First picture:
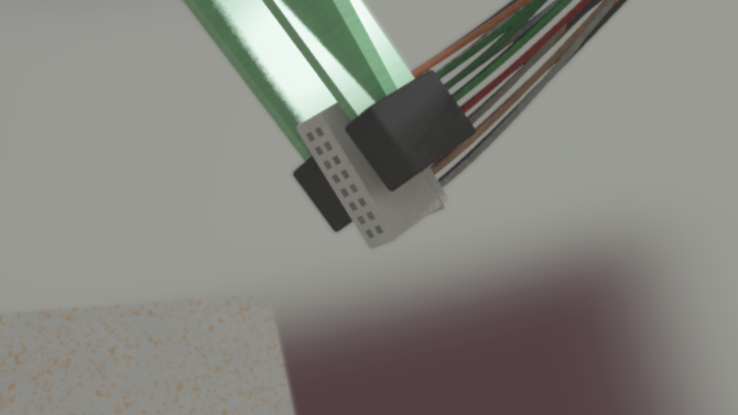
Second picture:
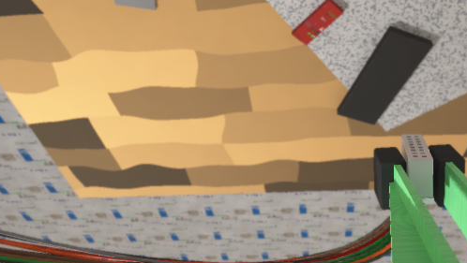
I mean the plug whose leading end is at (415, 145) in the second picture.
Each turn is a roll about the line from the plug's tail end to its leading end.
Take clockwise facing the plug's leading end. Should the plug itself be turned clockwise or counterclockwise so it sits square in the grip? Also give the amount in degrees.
counterclockwise, 8°
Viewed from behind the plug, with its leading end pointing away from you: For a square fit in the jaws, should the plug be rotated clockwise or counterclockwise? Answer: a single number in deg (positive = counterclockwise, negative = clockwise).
-8
